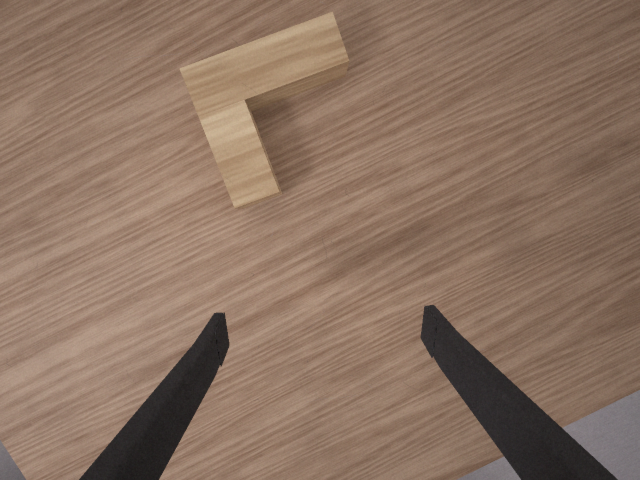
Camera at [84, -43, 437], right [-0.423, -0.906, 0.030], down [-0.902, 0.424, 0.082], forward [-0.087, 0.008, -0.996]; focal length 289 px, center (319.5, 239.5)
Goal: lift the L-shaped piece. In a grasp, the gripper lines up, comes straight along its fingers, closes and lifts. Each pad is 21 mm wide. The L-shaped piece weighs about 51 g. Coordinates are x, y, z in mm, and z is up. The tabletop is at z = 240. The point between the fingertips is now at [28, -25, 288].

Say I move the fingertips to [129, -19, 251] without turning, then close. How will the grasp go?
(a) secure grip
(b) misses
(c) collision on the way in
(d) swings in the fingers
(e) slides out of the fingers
a

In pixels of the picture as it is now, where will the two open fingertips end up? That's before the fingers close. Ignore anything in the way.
[163, 169] and [329, 165]

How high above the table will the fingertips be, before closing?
11 mm

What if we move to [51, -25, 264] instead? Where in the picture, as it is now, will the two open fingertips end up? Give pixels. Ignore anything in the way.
[222, 281] and [392, 275]

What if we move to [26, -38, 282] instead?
[253, 319] and [440, 312]

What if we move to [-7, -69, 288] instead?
[330, 351] and [520, 344]

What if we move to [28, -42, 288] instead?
[255, 316] and [449, 309]

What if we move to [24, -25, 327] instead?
[203, 377] and [463, 366]

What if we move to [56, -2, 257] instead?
[189, 287] and [354, 281]
